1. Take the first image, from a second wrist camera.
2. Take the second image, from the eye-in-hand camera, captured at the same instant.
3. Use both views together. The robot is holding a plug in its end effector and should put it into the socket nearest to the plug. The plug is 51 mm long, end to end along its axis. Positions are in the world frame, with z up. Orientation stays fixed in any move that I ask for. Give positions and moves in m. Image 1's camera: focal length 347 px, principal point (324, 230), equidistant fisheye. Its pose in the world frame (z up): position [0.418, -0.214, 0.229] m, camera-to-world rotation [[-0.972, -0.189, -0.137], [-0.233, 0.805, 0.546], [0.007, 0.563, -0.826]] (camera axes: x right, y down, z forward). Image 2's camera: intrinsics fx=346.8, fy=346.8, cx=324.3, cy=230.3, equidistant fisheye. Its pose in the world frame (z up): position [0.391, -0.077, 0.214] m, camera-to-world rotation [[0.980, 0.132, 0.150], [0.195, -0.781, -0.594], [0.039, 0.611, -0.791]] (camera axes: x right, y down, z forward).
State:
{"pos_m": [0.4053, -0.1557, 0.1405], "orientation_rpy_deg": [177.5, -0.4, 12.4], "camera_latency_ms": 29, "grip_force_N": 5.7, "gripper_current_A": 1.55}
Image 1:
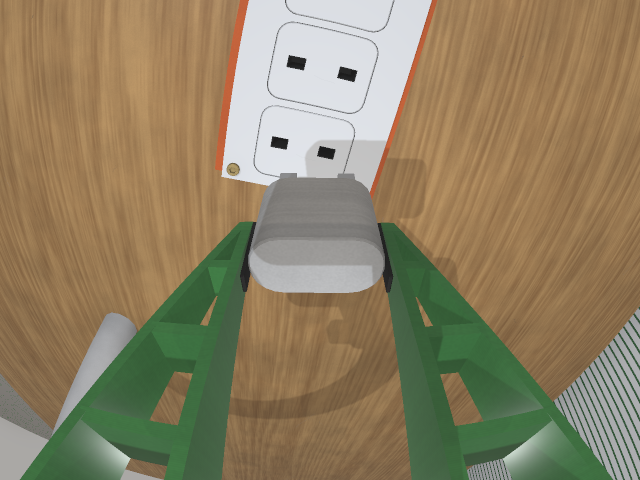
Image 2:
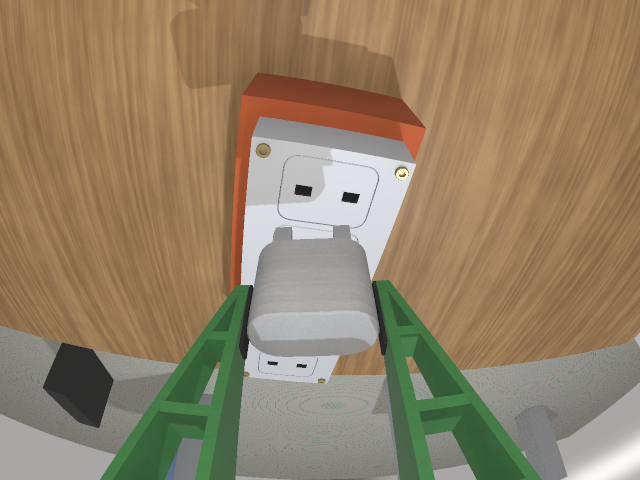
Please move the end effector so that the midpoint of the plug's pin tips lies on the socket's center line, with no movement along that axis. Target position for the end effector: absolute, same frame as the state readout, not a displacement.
[0.4123, -0.1557, 0.1405]
